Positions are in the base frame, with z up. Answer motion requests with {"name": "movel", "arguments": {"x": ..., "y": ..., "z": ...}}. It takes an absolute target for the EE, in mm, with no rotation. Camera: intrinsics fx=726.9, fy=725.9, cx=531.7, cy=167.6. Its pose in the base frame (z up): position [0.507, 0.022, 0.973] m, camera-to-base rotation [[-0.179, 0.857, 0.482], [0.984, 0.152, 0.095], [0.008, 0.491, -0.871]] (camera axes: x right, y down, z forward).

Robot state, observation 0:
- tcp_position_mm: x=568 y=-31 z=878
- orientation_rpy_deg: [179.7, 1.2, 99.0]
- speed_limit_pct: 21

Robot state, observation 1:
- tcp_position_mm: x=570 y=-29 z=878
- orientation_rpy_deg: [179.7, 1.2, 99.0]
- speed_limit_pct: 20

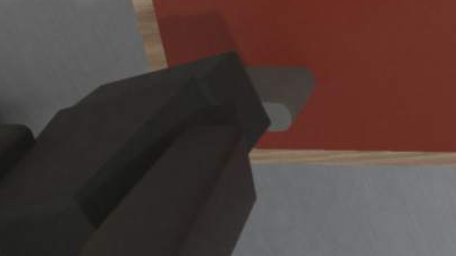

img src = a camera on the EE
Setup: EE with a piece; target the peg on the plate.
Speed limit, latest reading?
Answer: 20%
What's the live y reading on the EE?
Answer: -29
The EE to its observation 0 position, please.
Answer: {"name": "movel", "arguments": {"x": 568, "y": -31, "z": 878}}
